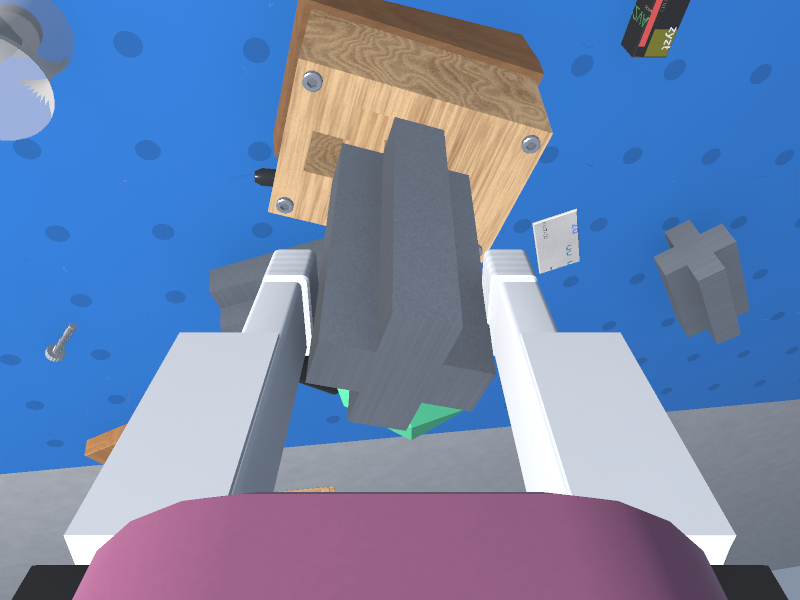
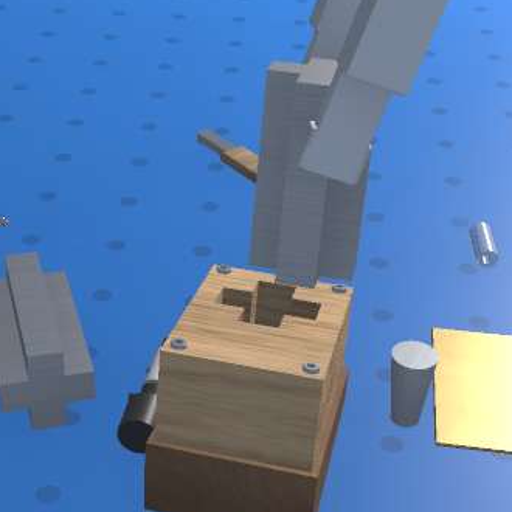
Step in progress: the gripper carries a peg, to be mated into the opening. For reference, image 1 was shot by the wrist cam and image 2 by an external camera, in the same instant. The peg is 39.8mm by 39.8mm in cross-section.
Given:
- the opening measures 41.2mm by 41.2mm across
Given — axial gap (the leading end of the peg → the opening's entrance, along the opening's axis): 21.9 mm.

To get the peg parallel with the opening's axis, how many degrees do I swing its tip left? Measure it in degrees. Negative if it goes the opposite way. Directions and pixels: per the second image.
0.0
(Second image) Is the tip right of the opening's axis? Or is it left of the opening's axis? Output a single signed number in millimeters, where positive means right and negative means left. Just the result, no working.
+11.8
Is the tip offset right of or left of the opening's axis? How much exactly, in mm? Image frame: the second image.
Right, 11.8 mm
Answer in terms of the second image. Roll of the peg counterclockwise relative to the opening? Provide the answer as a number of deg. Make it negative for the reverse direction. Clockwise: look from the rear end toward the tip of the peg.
+0.9
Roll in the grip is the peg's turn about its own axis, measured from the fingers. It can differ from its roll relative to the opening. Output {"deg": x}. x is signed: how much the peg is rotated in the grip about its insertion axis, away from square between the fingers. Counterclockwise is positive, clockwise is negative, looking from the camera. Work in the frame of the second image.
{"deg": -16.5}
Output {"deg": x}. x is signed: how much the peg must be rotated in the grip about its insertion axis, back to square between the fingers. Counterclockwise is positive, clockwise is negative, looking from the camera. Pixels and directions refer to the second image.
{"deg": 16.5}
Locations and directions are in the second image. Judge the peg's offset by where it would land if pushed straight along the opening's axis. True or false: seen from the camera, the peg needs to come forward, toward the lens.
False
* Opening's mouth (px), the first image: (366, 166)
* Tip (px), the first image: (400, 179)
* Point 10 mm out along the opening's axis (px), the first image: (365, 183)
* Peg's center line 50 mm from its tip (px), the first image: (400, 293)
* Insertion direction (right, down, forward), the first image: [0.00, -0.71, 0.70]
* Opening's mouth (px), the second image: (268, 303)
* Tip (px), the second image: (302, 265)
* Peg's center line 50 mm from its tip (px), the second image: (316, 142)
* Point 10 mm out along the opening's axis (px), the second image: (270, 280)
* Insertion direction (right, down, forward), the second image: [-0.06, 0.92, 0.40]
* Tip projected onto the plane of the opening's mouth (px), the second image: (296, 316)
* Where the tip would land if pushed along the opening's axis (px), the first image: (400, 141)
